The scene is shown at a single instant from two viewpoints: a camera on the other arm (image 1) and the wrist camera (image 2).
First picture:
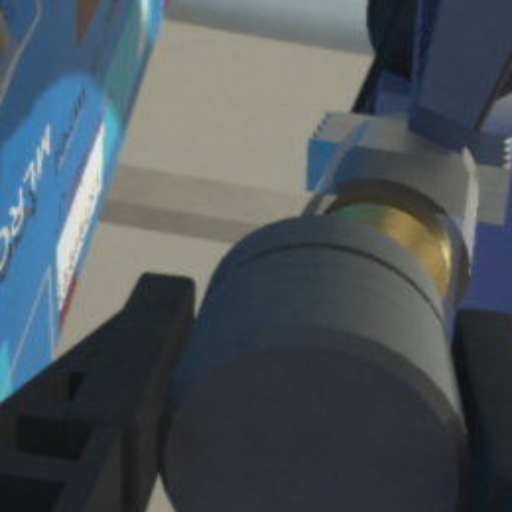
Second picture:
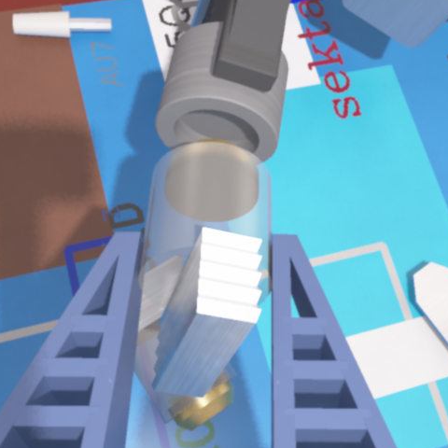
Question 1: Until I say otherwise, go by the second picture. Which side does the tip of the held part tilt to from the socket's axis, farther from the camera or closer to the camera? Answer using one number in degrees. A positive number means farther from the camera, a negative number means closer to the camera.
10
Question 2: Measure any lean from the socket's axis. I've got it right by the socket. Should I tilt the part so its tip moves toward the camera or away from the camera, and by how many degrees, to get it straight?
Tip toward the camera, 10°
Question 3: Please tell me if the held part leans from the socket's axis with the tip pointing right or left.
left
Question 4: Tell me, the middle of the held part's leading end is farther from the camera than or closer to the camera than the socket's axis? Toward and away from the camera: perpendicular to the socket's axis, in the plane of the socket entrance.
closer
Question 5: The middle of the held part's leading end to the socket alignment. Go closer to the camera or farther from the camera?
farther
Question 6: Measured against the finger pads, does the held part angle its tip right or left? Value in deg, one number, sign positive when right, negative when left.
0
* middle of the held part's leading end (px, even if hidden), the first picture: (370, 283)
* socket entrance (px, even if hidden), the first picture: (321, 323)
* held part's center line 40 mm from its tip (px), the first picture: (408, 163)
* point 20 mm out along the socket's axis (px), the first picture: (327, 245)
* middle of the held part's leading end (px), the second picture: (213, 162)
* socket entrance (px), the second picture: (216, 136)
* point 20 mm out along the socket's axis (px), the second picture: (202, 207)
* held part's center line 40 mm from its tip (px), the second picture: (203, 317)
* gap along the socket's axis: 11.4 mm
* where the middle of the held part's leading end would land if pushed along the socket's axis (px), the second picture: (221, 121)
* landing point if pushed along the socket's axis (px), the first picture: (372, 332)
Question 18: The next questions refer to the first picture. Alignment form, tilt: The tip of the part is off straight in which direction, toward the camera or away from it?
The tip is off straight by 3° away from the camera.
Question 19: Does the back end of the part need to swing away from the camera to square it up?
Yes
